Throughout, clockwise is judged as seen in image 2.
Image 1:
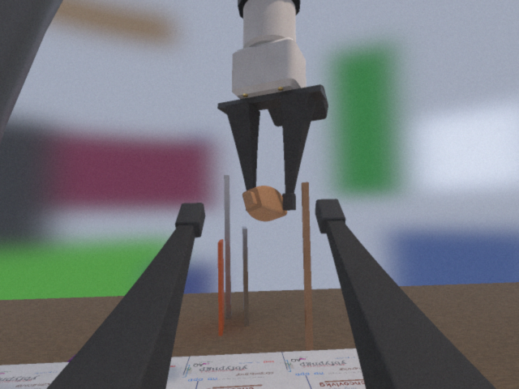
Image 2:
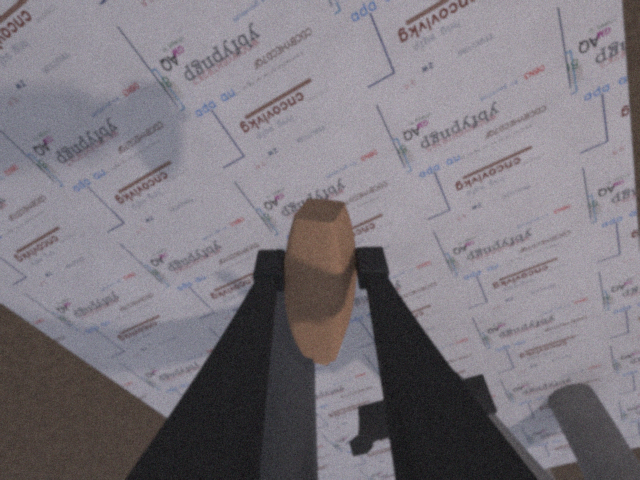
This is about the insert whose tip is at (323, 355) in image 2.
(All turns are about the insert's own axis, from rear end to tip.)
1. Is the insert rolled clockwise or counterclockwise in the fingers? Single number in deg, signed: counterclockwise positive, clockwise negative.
-18

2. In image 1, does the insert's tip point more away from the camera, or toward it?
Toward

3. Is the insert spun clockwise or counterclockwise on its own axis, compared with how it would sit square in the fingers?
Clockwise
